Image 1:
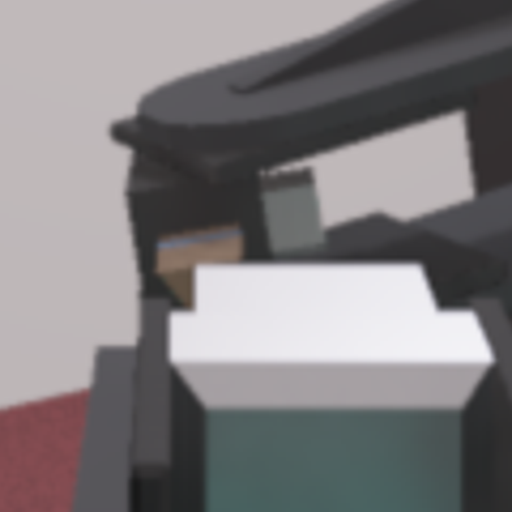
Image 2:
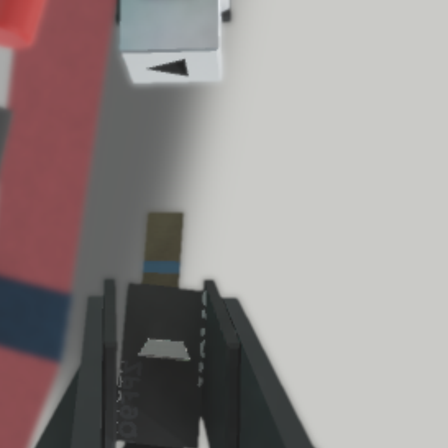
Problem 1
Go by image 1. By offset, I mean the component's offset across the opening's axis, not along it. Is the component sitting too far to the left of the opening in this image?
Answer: Yes
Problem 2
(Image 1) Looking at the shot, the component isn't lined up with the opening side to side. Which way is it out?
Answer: Left
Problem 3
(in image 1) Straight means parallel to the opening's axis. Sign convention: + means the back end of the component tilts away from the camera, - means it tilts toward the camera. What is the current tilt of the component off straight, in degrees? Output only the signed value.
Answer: +3.9
